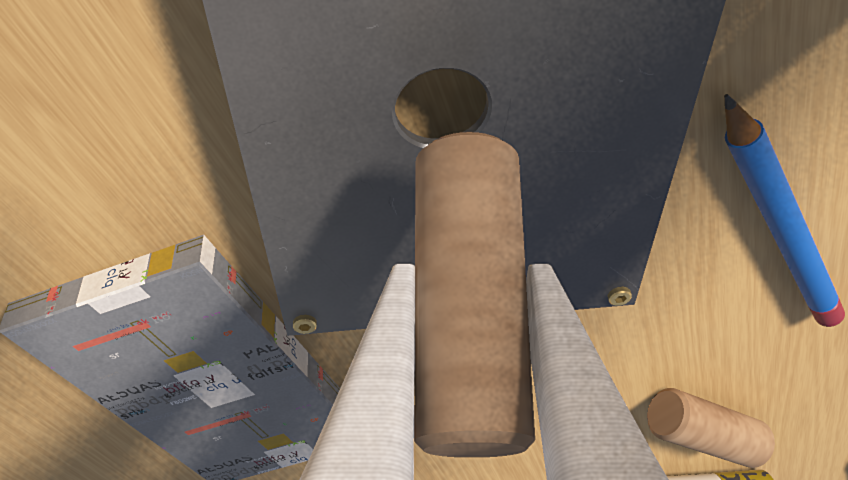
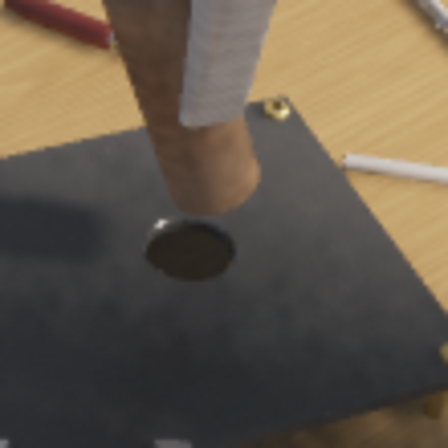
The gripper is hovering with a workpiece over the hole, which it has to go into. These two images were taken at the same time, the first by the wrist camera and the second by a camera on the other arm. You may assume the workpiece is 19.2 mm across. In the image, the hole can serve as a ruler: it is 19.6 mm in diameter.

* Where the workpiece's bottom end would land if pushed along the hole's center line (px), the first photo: (454, 97)
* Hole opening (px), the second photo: (189, 248)
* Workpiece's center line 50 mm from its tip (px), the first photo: (474, 425)
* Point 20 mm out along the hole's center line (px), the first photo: (454, 174)
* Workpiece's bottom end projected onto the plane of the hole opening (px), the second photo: (206, 252)
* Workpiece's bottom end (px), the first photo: (466, 155)
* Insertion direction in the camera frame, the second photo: [-0.04, 0.59, 0.81]

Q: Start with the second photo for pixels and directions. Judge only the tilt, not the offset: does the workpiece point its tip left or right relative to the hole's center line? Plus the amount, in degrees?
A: Right, 20°
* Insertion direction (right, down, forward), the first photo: [-0.10, -0.72, 0.68]

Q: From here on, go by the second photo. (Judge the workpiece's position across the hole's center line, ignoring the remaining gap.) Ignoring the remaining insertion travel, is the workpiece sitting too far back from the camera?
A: No.

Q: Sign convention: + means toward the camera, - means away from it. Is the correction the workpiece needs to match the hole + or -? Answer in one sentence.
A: The correction is -.
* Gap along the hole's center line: 18.3 mm

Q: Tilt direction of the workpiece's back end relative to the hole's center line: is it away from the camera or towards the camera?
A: Towards

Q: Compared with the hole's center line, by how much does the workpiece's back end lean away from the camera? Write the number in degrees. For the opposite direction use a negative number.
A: -5
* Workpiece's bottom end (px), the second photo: (216, 187)
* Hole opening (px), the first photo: (442, 110)
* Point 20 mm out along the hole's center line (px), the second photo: (198, 177)
